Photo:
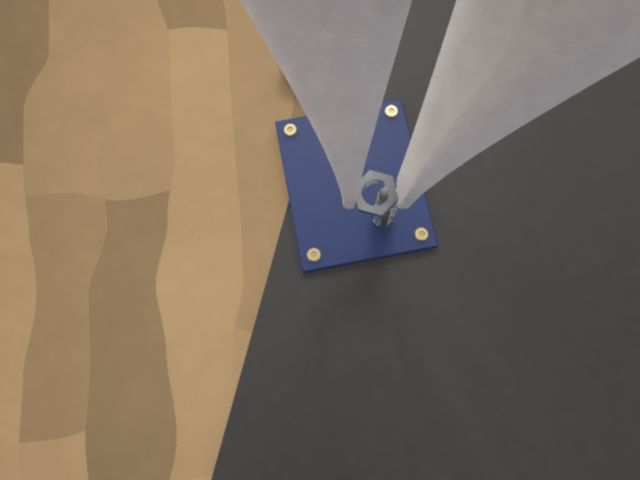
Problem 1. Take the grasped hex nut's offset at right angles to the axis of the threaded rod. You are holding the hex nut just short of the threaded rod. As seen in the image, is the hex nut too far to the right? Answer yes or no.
No

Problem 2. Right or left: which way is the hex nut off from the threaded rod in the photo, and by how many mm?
Left, 4.3 mm

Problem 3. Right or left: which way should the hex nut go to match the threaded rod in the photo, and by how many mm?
Right, 4.3 mm

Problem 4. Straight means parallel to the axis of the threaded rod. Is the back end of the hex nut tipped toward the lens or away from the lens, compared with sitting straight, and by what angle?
Toward the lens, 10°

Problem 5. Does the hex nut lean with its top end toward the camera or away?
toward

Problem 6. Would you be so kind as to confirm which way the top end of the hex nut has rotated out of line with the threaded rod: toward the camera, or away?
Toward

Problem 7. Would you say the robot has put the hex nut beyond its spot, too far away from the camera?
No

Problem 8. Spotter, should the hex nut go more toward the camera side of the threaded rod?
No
